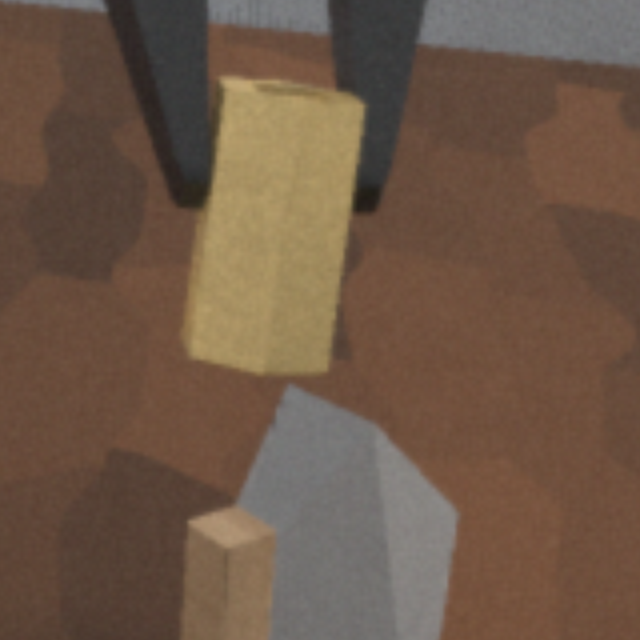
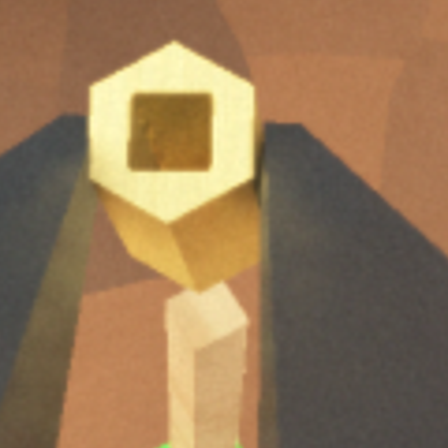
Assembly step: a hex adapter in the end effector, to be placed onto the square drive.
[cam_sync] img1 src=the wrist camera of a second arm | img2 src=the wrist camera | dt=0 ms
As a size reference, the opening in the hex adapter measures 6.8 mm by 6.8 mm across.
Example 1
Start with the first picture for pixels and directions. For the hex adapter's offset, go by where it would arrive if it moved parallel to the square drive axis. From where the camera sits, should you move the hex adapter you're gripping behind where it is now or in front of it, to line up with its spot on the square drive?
Behind
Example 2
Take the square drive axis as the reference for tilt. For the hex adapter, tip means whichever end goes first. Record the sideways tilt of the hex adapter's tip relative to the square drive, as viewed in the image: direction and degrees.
Left, 4.0°
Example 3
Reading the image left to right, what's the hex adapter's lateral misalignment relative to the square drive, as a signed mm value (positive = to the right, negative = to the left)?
+1.0 mm
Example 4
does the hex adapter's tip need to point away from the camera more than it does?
yes
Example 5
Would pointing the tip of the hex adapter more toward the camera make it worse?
Yes
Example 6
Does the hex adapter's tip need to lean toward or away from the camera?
It needs to lean away from the camera.
